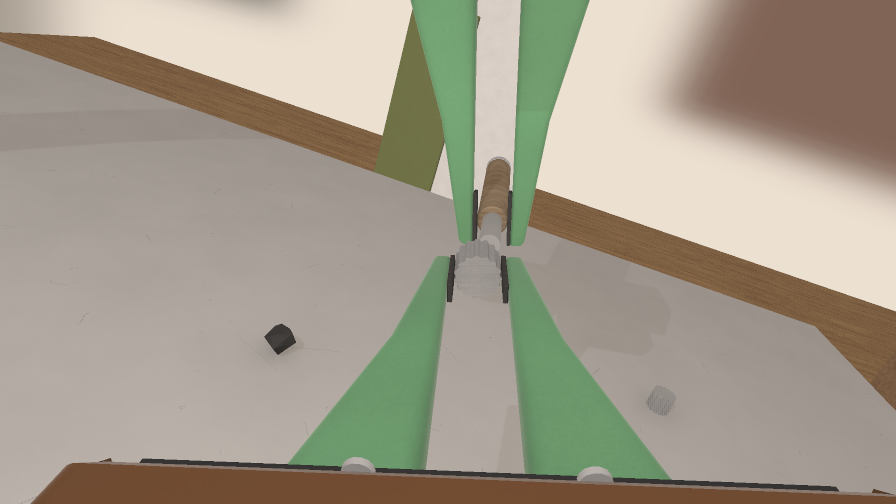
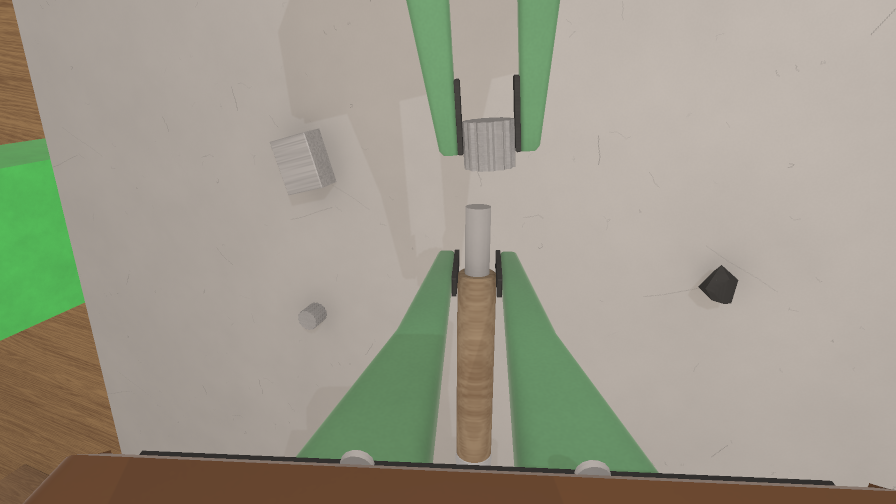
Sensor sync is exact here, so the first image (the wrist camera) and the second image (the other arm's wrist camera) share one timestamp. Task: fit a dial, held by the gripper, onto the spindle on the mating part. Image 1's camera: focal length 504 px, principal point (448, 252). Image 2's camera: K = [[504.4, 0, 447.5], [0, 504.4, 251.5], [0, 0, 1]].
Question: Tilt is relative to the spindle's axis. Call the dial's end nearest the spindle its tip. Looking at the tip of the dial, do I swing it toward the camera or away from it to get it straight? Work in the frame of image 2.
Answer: Toward
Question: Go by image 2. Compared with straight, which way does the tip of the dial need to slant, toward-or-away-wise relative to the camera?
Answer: Toward the camera
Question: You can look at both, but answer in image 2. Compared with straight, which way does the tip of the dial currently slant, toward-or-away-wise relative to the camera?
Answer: Away from the camera
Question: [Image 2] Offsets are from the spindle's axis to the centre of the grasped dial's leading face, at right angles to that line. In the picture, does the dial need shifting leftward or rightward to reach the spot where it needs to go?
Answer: It needs shifting leftward.
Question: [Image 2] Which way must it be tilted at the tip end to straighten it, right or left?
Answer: left
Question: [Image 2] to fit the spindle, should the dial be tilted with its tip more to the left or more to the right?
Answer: left
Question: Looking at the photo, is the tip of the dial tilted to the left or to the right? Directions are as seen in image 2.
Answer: To the right.
